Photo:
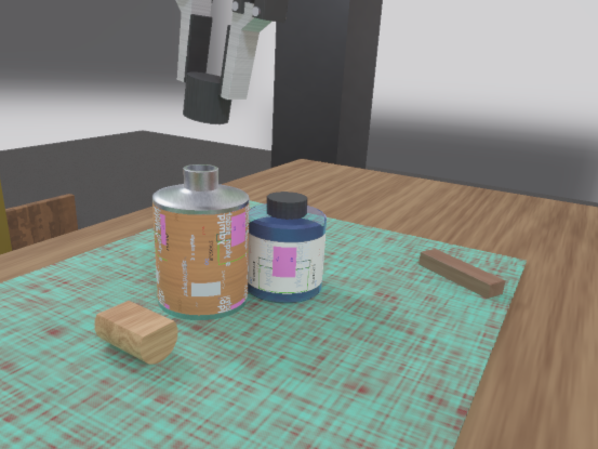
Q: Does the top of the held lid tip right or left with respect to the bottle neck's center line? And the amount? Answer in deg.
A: 7.8° right

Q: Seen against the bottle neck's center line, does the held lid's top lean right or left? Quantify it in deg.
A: 7.8° right

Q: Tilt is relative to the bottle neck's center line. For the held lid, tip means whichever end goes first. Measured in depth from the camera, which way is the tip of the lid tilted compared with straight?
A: Away from the camera

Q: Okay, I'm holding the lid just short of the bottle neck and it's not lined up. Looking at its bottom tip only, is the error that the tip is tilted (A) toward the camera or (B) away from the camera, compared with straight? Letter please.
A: B

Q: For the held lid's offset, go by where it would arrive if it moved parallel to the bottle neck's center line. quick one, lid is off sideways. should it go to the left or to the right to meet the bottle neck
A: to the left

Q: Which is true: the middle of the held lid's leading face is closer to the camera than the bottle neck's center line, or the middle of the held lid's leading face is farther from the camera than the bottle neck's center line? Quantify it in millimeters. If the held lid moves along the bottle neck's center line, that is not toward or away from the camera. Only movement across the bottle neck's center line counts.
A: Hard to tell from this view: probably between 9.0 mm closer and 5.0 mm farther. A closer look or another angle would help.

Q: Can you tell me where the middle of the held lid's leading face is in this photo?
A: (205, 117)

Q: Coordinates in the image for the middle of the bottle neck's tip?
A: (200, 167)

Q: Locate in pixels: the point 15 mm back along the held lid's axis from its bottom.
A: (208, 93)

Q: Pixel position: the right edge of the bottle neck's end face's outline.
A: (217, 168)

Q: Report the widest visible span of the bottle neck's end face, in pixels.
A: 33

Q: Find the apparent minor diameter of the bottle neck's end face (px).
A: 7

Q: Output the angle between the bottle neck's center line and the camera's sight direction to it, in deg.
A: 77.3

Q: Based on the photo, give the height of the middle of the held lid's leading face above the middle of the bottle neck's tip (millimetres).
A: 31.4

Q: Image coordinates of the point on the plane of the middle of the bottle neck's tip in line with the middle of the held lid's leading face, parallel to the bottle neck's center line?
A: (206, 167)

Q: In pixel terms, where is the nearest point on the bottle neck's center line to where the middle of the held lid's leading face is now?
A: (200, 117)
